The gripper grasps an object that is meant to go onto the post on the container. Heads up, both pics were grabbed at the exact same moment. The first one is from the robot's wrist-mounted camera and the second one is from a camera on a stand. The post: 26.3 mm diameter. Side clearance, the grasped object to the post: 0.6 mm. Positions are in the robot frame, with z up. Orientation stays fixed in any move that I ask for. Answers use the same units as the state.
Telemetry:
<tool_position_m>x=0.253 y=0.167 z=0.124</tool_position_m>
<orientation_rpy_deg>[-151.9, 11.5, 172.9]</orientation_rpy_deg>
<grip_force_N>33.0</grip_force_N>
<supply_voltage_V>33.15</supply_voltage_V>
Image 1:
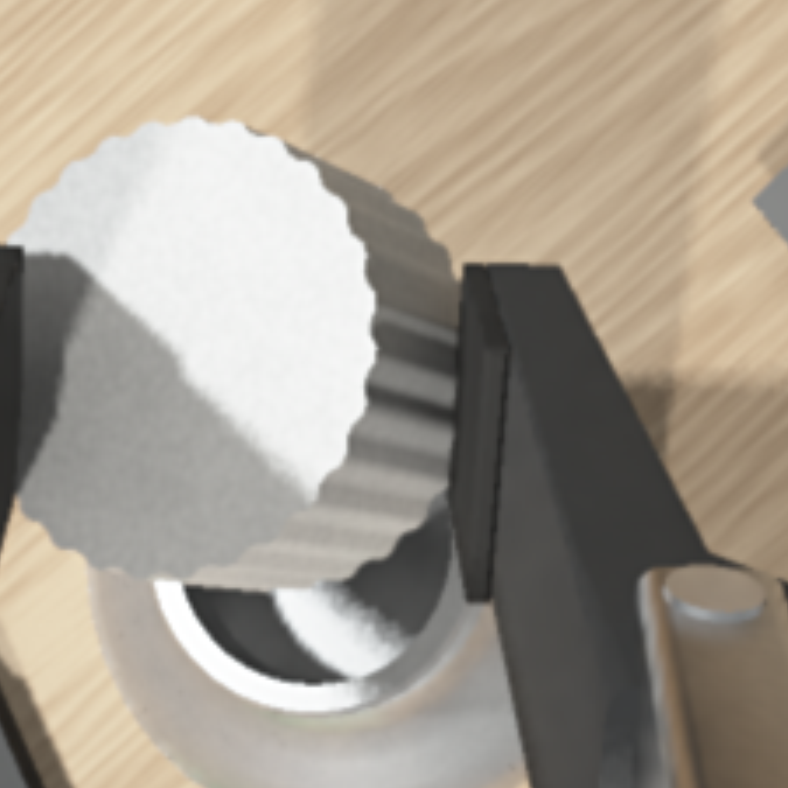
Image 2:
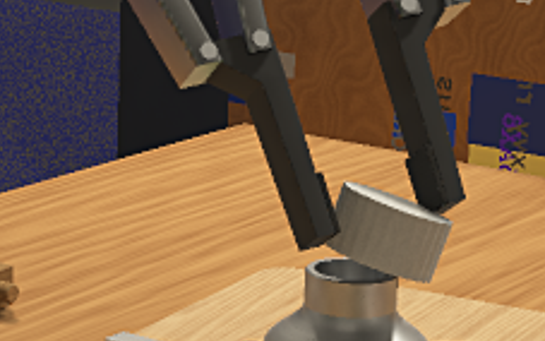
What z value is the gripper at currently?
0.124
